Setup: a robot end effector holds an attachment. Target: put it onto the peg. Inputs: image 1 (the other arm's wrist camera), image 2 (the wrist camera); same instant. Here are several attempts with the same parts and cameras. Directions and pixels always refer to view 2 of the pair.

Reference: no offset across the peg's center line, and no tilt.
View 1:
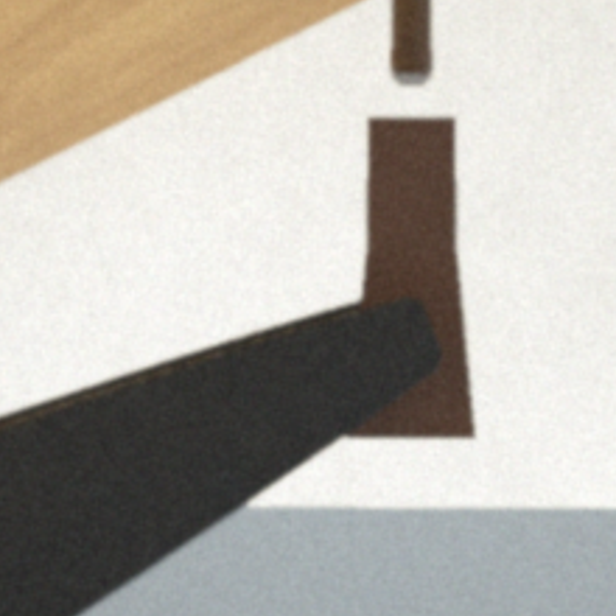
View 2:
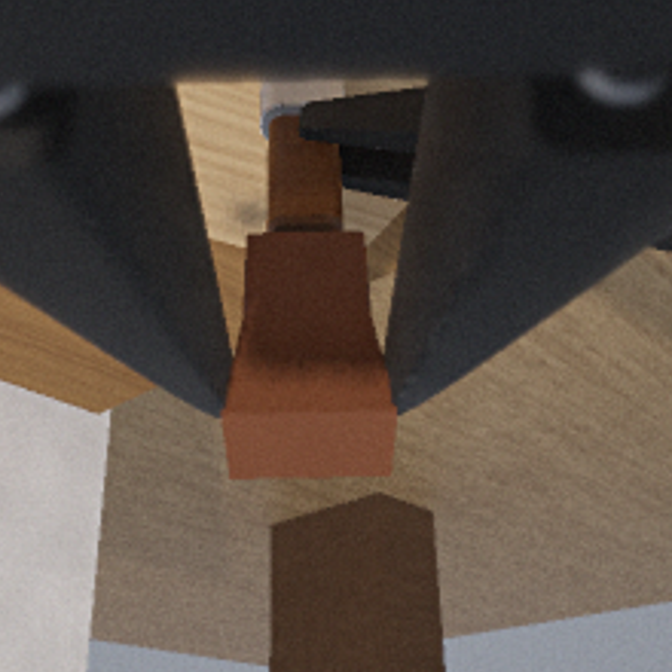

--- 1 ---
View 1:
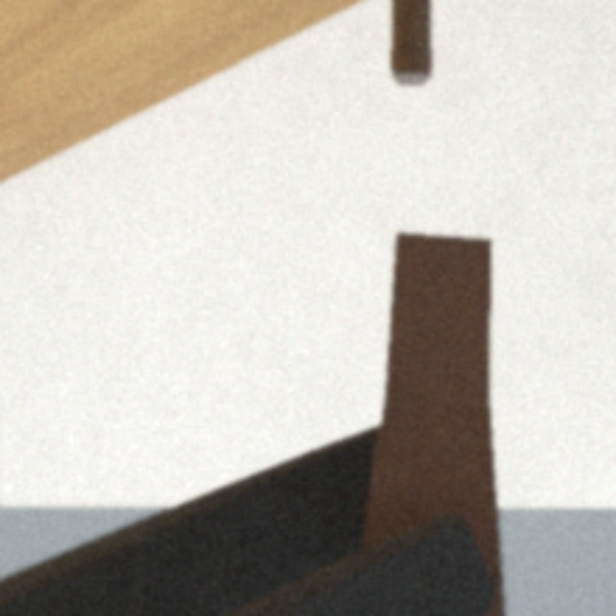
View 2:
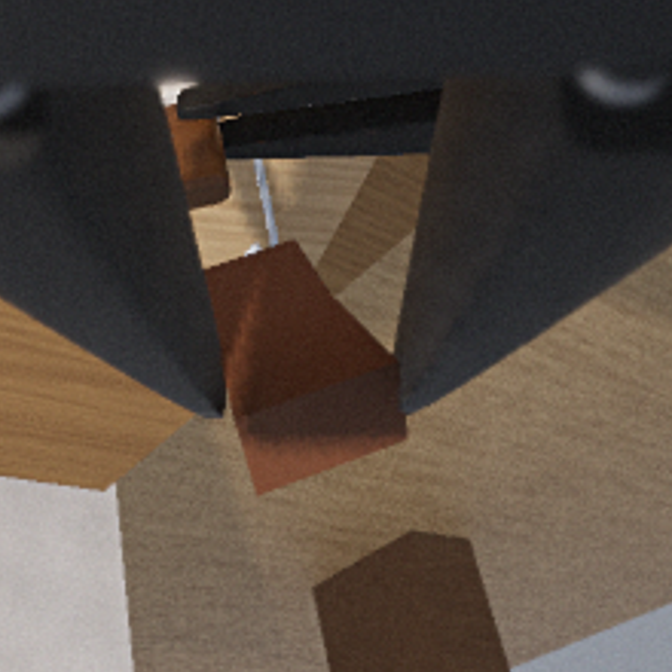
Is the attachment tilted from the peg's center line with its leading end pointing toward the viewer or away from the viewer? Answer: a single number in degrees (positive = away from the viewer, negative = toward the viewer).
4.7

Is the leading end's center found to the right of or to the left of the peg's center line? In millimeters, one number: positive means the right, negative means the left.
7.9

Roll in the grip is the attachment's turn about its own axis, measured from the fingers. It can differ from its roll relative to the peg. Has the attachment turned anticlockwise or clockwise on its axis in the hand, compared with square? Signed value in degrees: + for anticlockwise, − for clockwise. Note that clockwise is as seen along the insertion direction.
8.5

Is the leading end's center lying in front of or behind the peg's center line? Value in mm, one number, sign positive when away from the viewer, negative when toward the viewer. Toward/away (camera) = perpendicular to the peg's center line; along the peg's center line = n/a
3.8

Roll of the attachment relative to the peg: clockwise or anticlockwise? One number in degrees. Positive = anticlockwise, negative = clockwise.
-1.5

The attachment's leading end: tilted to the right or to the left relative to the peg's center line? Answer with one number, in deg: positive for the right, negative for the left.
-9.8

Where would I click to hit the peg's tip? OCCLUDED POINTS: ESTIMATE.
(196, 197)

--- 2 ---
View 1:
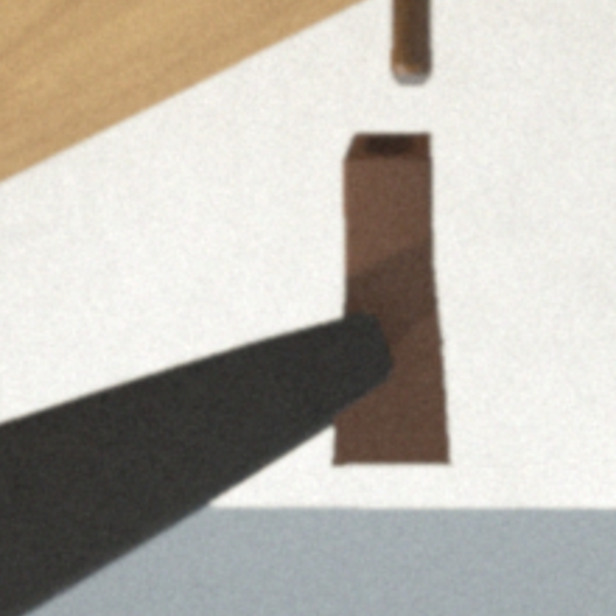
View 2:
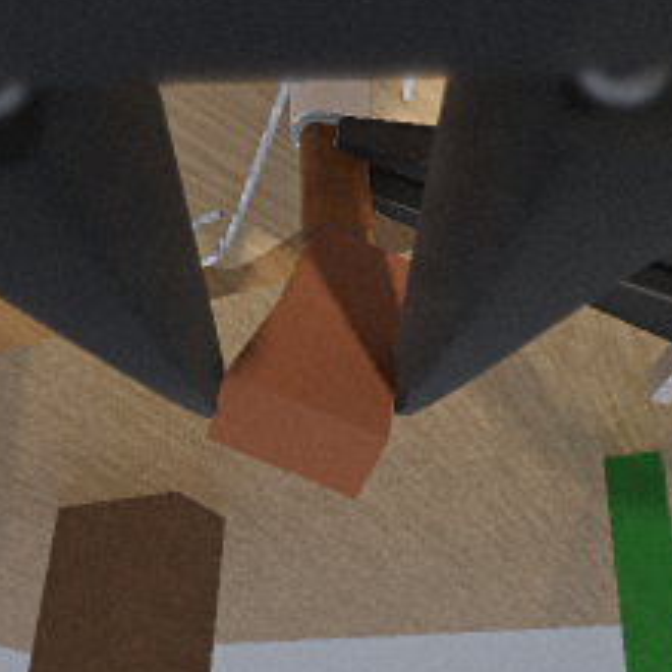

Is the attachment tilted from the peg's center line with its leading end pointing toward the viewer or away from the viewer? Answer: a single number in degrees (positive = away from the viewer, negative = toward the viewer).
5.3

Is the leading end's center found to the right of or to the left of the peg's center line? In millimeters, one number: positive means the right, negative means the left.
4.2

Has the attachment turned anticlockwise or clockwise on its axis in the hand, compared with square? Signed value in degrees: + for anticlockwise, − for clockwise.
-15.7

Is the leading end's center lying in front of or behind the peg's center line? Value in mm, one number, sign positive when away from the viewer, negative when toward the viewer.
-2.5

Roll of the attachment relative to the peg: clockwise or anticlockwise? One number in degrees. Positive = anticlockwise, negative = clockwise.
0.9

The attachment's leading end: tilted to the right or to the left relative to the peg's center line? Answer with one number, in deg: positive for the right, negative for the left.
17.0

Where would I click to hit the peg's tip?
(338, 242)

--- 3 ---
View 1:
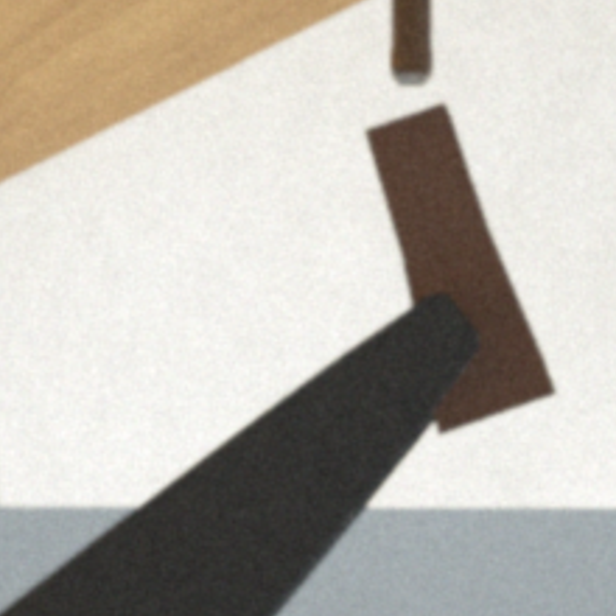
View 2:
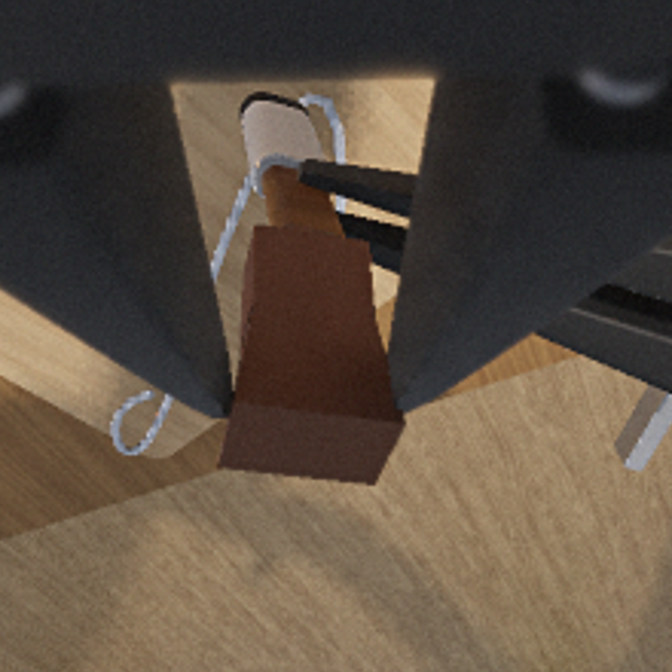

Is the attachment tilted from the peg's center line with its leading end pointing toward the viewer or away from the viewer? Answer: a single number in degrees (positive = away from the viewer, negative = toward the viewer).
-15.5

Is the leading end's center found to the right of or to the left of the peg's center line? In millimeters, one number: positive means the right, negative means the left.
-1.9

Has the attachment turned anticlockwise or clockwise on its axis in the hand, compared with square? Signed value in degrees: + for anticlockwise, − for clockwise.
-13.5

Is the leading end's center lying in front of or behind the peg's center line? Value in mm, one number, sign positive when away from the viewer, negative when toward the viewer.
-1.4

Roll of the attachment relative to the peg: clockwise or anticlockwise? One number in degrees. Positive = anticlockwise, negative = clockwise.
5.6

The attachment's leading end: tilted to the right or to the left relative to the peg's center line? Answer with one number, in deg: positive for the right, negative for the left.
9.3

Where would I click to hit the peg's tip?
(311, 248)
